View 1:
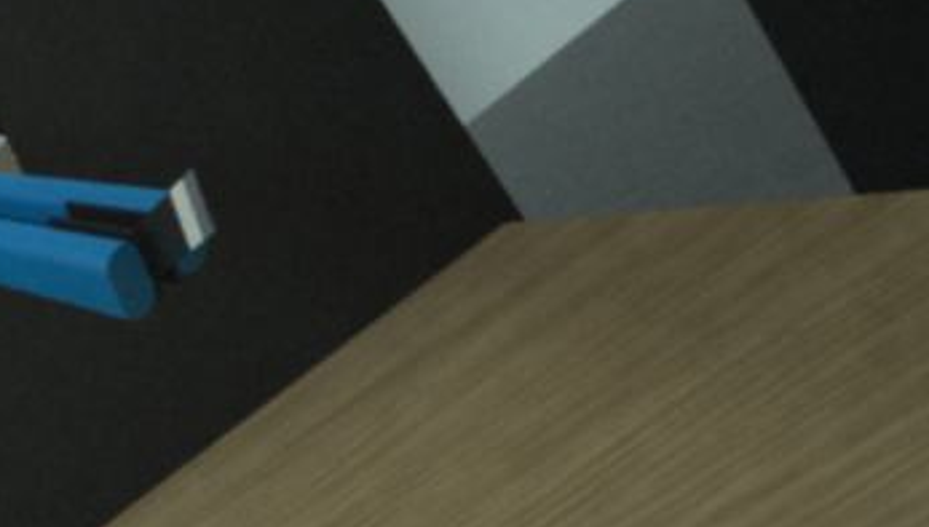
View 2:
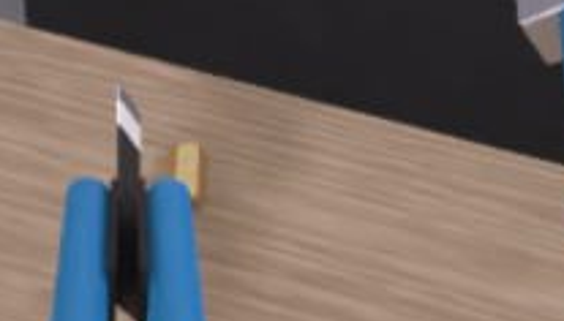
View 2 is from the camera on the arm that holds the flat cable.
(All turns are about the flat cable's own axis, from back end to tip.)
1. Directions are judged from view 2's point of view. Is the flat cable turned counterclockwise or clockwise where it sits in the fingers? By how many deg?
21 degrees counterclockwise
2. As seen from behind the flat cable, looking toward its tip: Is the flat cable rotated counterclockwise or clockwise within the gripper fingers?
Counterclockwise
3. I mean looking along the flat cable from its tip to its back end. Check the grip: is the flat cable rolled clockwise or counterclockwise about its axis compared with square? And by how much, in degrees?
21 degrees clockwise
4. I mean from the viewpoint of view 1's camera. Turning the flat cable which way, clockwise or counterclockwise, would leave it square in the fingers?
Counterclockwise
